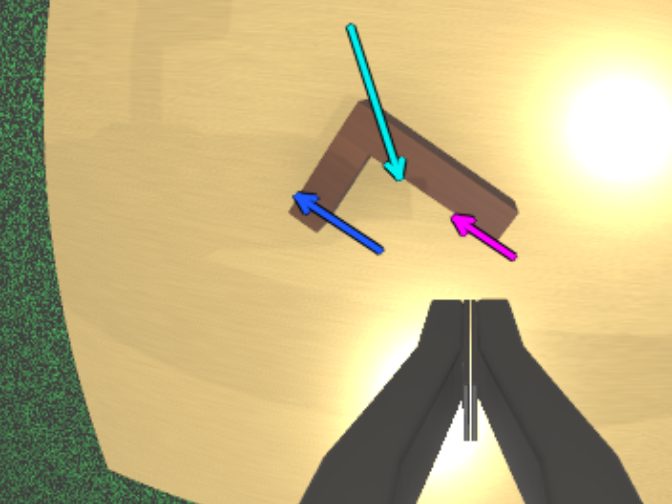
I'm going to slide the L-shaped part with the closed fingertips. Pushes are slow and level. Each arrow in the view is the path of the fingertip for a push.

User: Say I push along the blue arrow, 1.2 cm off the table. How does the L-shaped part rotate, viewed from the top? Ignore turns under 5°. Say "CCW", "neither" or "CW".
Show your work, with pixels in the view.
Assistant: The push goes from (379, 250) to (298, 196).
In the view, it goes mostly left.
The center of mass is at (395, 172).
The push's line passes below the center of mass.
Pushing left, below the center of mass, turns it clockwise.
Answer: CW
